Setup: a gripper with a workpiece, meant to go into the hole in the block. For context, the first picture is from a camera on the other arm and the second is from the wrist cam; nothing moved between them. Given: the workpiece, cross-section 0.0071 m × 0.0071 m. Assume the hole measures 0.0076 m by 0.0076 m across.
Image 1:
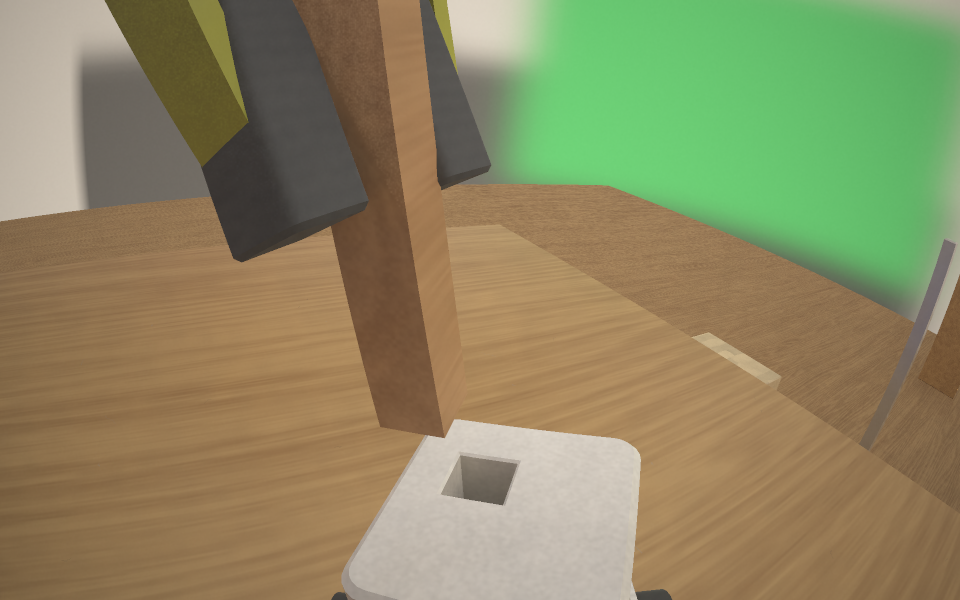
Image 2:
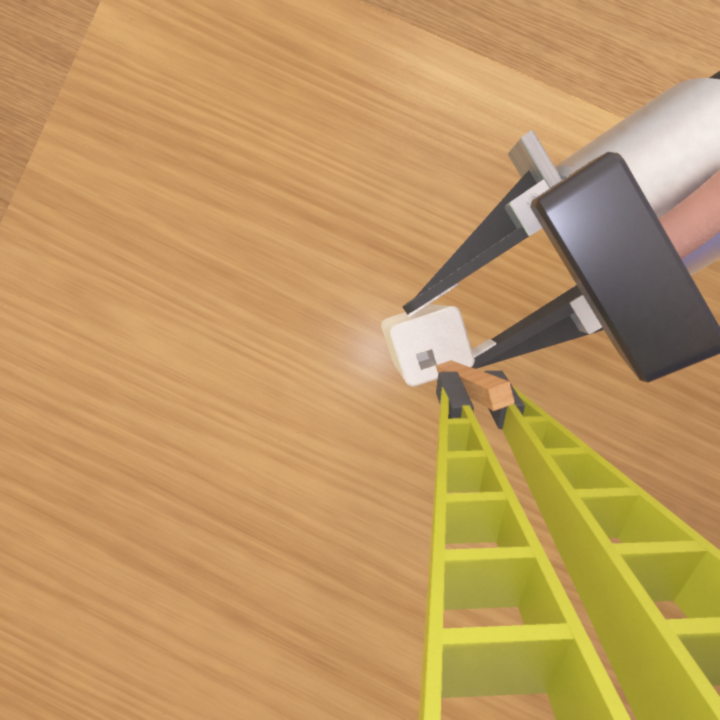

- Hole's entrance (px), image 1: [480, 477]
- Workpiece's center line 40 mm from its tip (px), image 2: [489, 390]
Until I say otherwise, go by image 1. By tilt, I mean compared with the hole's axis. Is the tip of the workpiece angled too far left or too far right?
Too far right
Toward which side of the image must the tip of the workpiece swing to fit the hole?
Left
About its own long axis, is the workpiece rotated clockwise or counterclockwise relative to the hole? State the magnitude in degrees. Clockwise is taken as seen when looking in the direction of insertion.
Clockwise, 2°
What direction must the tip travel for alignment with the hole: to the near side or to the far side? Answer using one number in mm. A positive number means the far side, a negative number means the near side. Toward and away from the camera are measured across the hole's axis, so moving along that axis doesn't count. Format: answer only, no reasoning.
+2.5
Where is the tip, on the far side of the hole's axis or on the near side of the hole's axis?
Near side
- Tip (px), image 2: [445, 370]
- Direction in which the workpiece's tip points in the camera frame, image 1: [0.08, 0.87, 0.49]
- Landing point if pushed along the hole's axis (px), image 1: [435, 495]
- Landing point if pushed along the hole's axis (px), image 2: [438, 365]
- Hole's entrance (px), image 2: [426, 359]
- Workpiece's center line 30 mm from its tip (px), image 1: [373, 119]
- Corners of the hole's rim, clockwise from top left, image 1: [459, 453], [517, 461], [502, 503], [440, 492]
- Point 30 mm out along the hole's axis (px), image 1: [466, 236]
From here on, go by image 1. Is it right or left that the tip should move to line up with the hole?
Right
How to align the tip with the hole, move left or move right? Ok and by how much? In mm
Right, 5.5 mm
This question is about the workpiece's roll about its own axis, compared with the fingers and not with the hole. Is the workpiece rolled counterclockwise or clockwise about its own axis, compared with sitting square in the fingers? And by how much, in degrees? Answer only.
Counterclockwise, 16°
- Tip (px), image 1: [425, 411]
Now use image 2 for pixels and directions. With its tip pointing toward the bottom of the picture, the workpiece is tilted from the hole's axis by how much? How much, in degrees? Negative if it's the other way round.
+1
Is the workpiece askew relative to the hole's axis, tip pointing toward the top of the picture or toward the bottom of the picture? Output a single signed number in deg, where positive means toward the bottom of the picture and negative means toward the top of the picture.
+1
